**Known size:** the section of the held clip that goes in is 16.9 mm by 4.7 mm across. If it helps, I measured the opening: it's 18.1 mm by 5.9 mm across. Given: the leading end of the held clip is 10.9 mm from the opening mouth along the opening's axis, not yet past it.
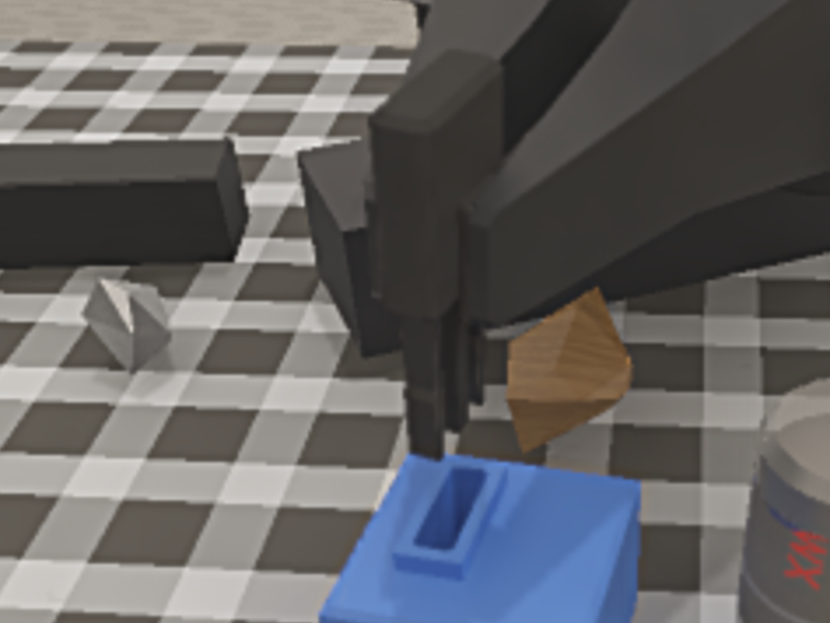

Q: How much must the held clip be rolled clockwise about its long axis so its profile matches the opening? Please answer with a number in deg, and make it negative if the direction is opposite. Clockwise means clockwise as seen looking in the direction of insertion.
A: -6
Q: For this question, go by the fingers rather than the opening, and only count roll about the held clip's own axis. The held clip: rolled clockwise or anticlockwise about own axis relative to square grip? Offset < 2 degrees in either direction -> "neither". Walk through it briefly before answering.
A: Across its bottom, its midline runs from (432, 422) to (463, 430)
Square in the fingers, that would run from (432, 422) to (463, 430)
So it's rolled about 0°
=> neither
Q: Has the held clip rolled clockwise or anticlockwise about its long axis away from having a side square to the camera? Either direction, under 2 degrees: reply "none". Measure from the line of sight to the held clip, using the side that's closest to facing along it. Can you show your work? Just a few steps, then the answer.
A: Across its bottom, its midline runs from (432, 422) to (463, 430)
Square to the camera, that would run from (430, 426) to (465, 426)
So it's rolled about 25° clockwise
=> Clockwise
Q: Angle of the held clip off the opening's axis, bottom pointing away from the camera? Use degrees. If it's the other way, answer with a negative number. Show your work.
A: Bottom at (448, 426)
30 mm back along its center line: (441, 216)
If it were straight, that would be at (425, 213)
The difference has a component of 2.8 px nearer to the camera
At about 3.95 px/mm, that's 2.8 / 3.95 = 0.7 mm
Its back end leans asin(0.7 / 30) = 1° that way, so its bottom points further from the camera
=> 1
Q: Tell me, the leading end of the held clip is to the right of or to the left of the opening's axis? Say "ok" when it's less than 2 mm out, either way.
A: ok
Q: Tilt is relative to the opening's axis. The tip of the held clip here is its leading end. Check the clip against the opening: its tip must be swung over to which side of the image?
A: Right
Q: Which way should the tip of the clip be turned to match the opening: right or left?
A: Right
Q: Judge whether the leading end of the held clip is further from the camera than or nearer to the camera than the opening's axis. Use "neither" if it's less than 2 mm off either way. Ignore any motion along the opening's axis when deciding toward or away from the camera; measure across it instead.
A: Further
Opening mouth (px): (451, 507)
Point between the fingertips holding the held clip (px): (427, 261)
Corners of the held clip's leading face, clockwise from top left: (455, 392), (486, 400), (440, 462), (407, 453)
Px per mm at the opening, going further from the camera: 4.5
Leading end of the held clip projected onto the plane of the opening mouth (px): (454, 489)
